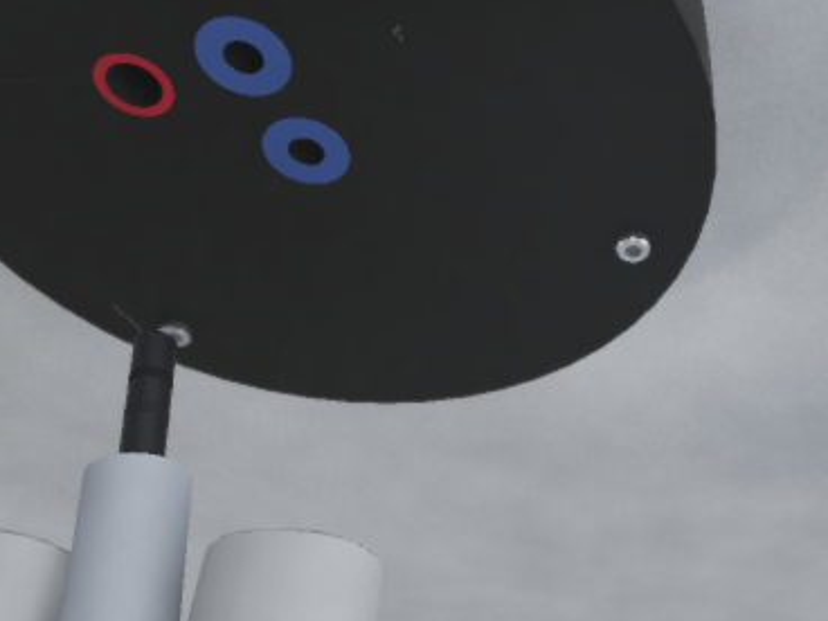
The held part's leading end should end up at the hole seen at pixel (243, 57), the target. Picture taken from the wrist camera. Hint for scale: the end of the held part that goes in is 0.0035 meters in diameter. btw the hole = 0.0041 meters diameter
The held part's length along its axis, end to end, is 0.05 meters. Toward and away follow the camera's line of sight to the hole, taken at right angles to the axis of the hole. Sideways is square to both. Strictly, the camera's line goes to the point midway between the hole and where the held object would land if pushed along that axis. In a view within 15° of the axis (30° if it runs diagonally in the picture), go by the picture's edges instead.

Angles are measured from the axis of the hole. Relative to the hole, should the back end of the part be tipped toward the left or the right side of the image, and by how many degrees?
Toward the left side, 8 degrees

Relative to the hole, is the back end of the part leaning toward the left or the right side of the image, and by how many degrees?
Toward the right side, 8 degrees

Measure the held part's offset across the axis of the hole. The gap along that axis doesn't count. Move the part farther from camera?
No
